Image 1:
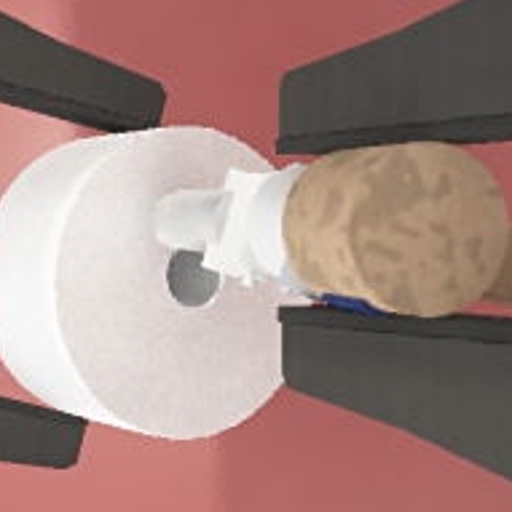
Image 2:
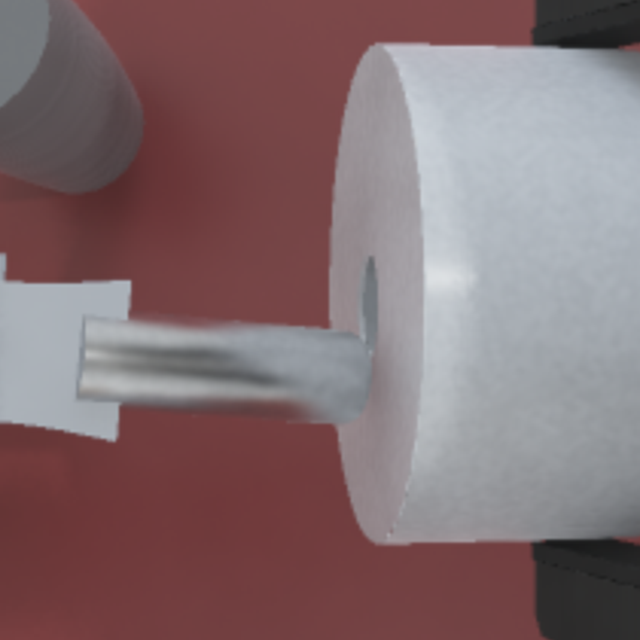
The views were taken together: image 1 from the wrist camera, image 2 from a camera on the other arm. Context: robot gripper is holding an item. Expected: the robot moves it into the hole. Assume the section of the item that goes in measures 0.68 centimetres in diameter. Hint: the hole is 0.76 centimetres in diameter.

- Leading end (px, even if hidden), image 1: (177,220)
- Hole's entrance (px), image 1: (195,275)
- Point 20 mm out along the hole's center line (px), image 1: (304,281)
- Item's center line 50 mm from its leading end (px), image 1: (386,227)
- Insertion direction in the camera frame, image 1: [-0.47, 0.02, 0.88]
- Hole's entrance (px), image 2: (367,305)
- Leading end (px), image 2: (353,378)
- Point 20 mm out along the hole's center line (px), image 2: (103,305)
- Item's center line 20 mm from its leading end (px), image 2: (82,356)
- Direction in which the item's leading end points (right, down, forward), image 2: [0.92, 0.09, 0.37]
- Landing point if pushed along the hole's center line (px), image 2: (382,378)
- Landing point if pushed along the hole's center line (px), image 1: (167,220)
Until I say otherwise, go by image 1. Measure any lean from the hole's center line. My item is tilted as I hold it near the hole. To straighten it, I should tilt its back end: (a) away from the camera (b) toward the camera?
a
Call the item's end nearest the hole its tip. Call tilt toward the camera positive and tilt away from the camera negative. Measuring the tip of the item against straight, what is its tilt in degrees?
-15°
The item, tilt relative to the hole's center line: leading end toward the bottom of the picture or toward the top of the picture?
Up
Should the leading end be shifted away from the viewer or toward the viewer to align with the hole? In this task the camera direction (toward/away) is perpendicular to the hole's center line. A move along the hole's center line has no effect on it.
Away
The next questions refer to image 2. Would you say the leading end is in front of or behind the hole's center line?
In front
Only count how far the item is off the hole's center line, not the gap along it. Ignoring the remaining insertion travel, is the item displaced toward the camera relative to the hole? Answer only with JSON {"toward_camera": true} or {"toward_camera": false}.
{"toward_camera": true}
